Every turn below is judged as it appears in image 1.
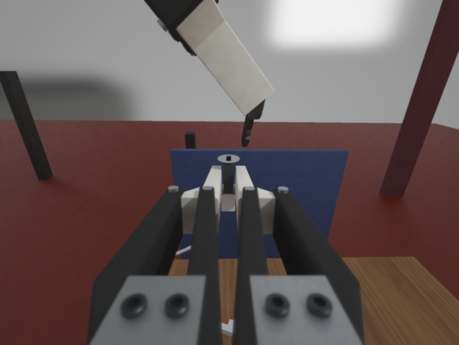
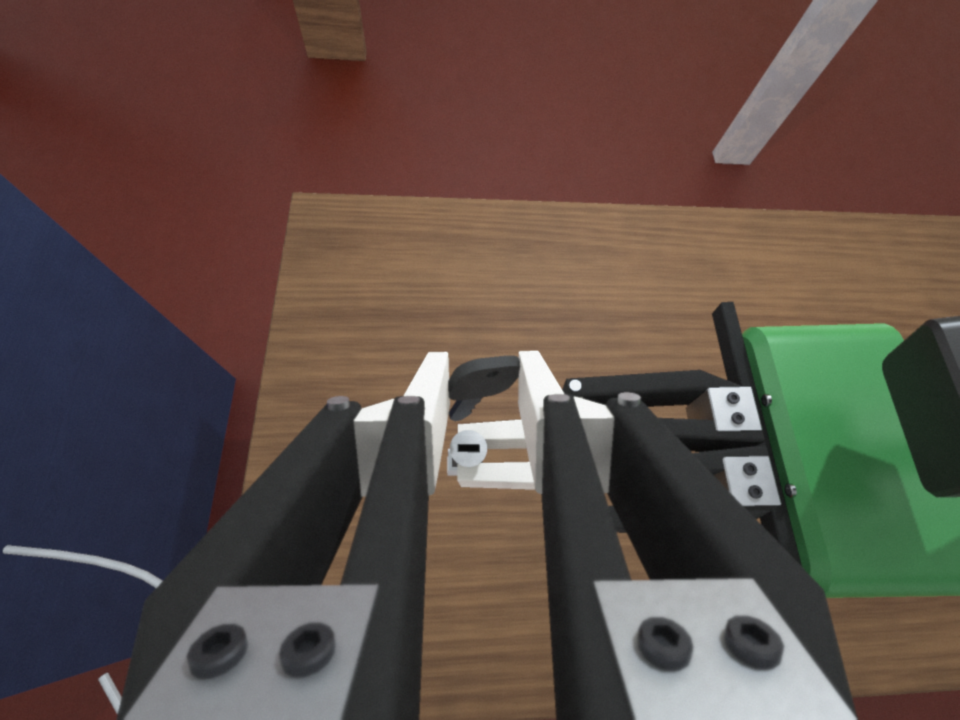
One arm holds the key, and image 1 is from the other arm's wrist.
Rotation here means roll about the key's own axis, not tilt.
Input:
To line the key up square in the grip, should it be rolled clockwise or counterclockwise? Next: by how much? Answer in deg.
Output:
clockwise, 16°
